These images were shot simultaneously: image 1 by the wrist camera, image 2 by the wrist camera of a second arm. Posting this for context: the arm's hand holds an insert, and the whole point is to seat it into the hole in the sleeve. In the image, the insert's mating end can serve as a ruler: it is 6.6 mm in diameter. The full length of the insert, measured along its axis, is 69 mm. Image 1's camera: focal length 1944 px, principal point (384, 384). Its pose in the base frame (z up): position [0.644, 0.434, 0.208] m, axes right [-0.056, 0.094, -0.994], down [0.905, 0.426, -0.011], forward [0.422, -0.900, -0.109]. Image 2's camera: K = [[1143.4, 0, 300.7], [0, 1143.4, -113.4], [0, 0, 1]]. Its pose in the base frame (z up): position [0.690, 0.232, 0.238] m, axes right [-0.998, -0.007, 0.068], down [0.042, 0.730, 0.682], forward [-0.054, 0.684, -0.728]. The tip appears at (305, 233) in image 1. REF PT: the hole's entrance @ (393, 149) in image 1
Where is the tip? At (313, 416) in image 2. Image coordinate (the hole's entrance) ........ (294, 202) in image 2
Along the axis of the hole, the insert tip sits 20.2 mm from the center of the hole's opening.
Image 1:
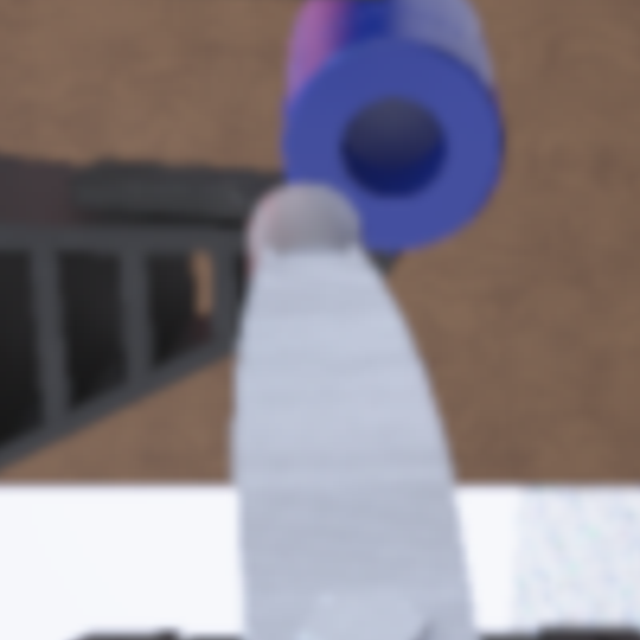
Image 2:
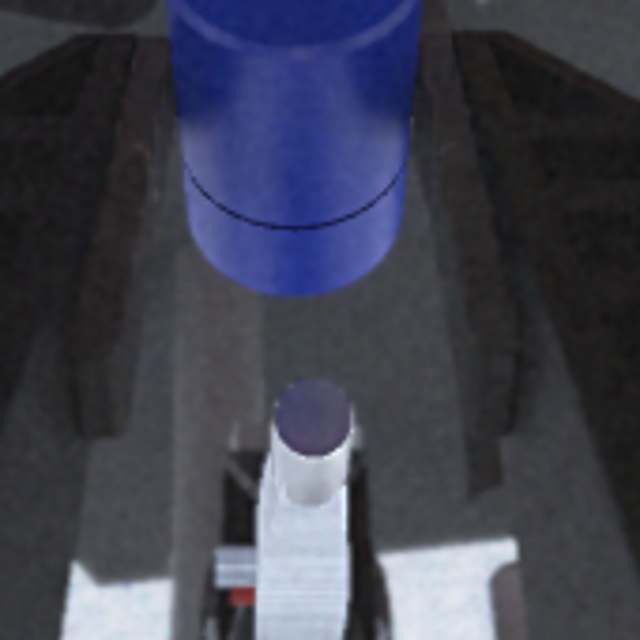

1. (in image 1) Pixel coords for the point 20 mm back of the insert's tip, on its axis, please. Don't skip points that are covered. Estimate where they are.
(323, 383)
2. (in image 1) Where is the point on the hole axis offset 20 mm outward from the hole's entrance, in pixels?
(401, 253)
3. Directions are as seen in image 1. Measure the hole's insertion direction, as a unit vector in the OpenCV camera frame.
[-0.02, -0.42, 0.91]
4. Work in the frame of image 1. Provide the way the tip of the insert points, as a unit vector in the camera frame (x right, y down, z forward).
[-0.08, -0.45, 0.89]
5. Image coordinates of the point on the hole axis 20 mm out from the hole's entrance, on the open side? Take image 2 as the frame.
(295, 348)
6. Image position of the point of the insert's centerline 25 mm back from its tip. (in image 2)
(303, 529)
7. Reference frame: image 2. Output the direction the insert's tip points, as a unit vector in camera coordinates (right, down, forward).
[0.03, -0.74, -0.67]
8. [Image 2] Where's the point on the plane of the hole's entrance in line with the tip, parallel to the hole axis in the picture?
(315, 272)
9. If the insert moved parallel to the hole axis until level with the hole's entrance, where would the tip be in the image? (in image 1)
(310, 130)
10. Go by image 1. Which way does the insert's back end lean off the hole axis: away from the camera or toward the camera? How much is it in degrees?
2° away
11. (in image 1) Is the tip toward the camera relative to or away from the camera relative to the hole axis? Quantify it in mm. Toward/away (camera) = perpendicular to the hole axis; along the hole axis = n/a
1.4 mm toward
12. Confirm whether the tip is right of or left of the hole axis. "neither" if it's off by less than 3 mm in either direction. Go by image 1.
Left
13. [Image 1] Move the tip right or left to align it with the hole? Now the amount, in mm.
5.7 mm right
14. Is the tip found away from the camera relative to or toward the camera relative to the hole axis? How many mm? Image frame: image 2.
5.7 mm toward
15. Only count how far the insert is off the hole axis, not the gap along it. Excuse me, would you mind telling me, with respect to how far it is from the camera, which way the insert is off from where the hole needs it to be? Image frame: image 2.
Too near the camera
